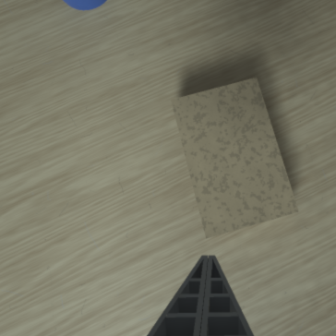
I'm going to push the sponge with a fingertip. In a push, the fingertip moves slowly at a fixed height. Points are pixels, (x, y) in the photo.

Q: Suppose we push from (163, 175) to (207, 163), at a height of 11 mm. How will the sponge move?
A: It slides along with almost no turn.
